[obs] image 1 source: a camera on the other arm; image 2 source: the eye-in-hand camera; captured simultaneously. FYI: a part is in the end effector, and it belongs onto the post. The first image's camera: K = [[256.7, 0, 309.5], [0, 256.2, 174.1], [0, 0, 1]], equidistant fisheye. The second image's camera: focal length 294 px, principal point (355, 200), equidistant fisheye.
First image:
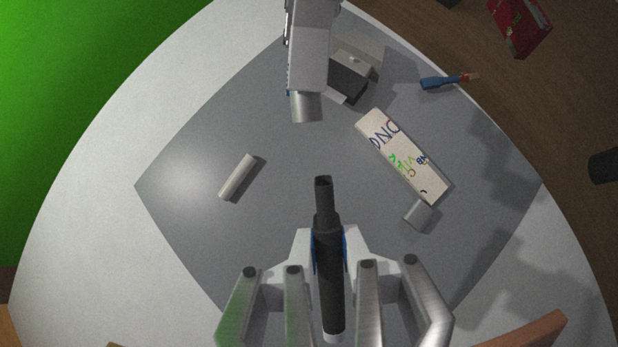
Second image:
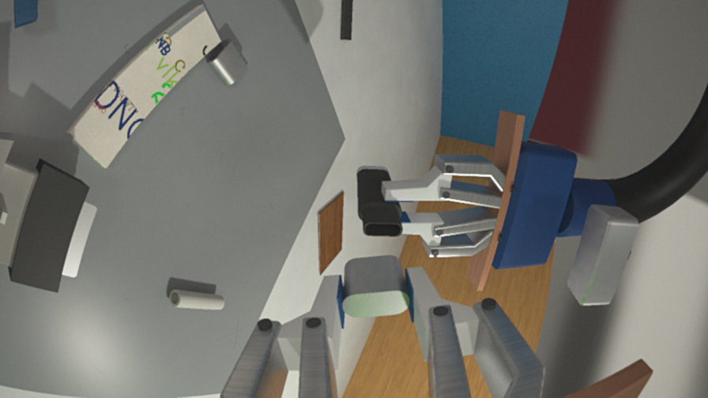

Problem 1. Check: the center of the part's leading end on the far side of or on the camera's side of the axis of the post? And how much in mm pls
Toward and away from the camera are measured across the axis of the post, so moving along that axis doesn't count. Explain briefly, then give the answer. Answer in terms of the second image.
The second image: leading end at (372, 267), post at (383, 229)
The first image: leading end at (307, 121), post at (323, 180)
Let g be the gap along the axis, d the offset away from the second image's camera, and s the offset to the right in the second image
s ≈ -7.0 mm
In the second image it looks 15.4 mm out along the axis: 0.49 g + 0.87 d + 0.04 s = 15.4
In the first image it looks 26.2 mm out along the axis: 0.97 g - 0.05 d - 0.25 s = 26.2
Solving: g = 25.4 mm, d = 3.7 mm
Answer: Far side, 3.7 mm

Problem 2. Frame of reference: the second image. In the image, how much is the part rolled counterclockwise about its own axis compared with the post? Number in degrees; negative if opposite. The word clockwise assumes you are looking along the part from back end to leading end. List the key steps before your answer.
Across its leading end, its midline runs from (344, 270) to (401, 264)
Matched to the post, that would run from (344, 266) to (400, 268)
So it's rolled about 8° counterclockwise
Answer: 8

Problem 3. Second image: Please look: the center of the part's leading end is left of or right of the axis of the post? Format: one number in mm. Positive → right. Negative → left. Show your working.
Leading end at (372, 267), post at (383, 229)
Gap along the axis ≈ 25.4 mm
Pushed straight on, it lands at (370, 237)
Its miss has a component of 14.0 px left
Scale that way ≈ 1.99 px/mm
Offset = 14.0 / 1.99 = 7.0 mm
Answer: -7.0
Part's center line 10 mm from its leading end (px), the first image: (304, 99)
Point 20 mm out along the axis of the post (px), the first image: (319, 134)
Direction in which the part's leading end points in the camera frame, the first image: [0.09, 0.97, 0.22]
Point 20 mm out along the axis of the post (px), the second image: (386, 251)
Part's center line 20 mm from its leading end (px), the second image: (375, 298)
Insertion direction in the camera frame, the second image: [0.00, -0.40, 0.92]
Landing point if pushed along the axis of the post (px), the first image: (312, 177)

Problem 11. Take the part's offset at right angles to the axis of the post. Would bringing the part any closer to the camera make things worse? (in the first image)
No

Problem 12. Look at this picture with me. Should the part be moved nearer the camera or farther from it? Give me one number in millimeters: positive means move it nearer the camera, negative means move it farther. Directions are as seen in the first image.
+6.3 mm

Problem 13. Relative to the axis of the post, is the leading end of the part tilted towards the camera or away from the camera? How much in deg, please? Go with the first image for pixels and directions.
0 degrees
